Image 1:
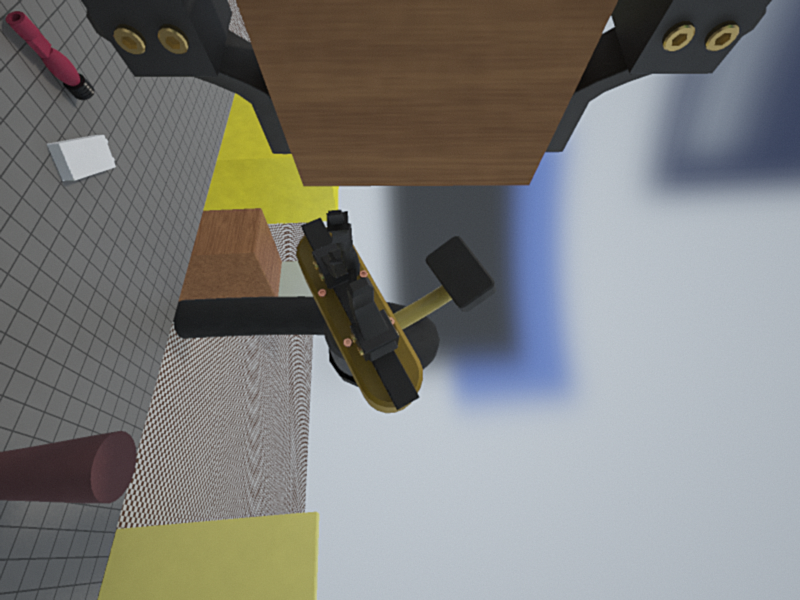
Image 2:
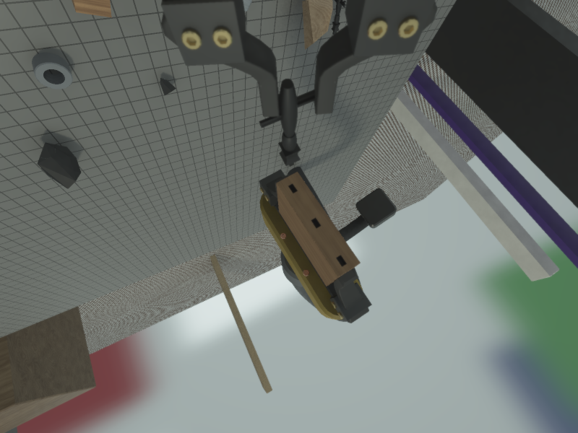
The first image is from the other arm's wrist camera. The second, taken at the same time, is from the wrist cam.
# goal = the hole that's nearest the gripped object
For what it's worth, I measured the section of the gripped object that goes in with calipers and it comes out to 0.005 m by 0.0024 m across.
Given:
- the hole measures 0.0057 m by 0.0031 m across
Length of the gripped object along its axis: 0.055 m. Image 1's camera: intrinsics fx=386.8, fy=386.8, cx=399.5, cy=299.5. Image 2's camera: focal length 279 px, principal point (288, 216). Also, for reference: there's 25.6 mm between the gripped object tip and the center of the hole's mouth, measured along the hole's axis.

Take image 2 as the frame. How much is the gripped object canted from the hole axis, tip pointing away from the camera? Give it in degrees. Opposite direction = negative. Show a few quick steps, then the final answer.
Tip at (289, 162)
50 mm back along its center line: (287, 94)
If it were straight, that would be at (290, 90)
The difference has a component of 4.2 px closer to the camera
At about 2.2 px/mm, that's 4.2 / 2.2 = 1.9 mm
Its tail end leans asin(1.9 / 50) = 2° that way, so its tip points farther from the camera
So: +2

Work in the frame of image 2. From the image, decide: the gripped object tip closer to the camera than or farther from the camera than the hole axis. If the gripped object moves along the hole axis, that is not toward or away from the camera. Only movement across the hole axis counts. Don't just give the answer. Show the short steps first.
Image 2: tip at (289, 162), hole at (292, 188)
Image 1: tip at (334, 212), hole at (333, 163)
Let g be the gap along the axis, d the offset away from image 2's camera, and s the offset to the right in image 2
s ≈ -1.9 mm
In image 2 it looks 13.9 mm out along the axis: 0.43 g + 0.9 d + 0.01 s = 13.9
In image 1 it looks 16.5 mm out along the axis: 0.67 g + 0.24 d + 0.71 s = 16.5
Solving: g = 25.5 mm, d = 3.3 mm
So: farther

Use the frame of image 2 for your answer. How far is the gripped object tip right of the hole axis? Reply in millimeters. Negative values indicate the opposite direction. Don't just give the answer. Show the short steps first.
Tip at (289, 162), hole at (292, 188)
Gap along the axis ≈ 25.6 mm
Pushed straight in, it lands at (289, 183)
Its miss has a component of 3.0 px left
Scale that way ≈ 1.63 px/mm
Offset = 3.0 / 1.63 = 1.8 mm
So: -1.8

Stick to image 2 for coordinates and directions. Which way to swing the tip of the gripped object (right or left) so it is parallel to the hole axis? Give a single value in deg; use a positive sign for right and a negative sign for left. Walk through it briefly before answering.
Tip at (289, 162)
50 mm back along its center line: (287, 94)
If it were straight, that would be at (290, 90)
The difference has a component of 2.2 px left
At about 2.77 px/mm, that's 2.2 / 2.77 = 0.8 mm
Its tail end leans asin(0.8 / 50) = 1° that way, so its tip points right
So: -1

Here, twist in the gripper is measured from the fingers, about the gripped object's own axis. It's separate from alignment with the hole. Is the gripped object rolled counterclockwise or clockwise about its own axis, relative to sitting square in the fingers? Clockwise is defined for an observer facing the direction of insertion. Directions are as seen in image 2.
counterclockwise
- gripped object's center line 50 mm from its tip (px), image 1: (353, 268)
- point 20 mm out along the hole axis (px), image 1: (342, 203)
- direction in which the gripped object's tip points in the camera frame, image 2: [0.02, 0.30, 0.95]
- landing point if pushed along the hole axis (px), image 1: (321, 164)

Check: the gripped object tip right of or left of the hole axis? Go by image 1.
left

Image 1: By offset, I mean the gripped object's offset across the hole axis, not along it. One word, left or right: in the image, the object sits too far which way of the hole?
left
